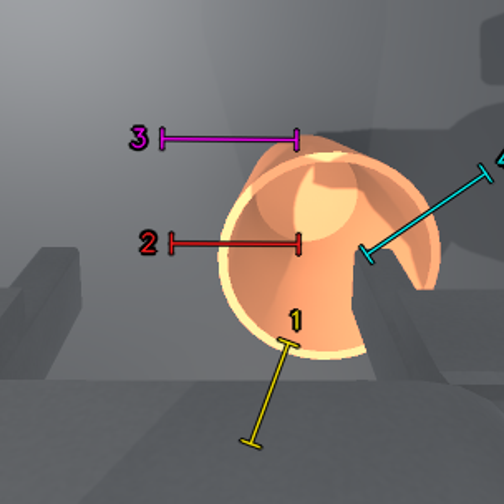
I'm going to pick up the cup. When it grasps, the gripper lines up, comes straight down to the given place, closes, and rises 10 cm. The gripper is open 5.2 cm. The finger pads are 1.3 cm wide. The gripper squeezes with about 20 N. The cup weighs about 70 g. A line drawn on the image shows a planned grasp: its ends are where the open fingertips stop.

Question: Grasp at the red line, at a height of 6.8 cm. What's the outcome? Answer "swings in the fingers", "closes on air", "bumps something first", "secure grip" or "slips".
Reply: secure grip
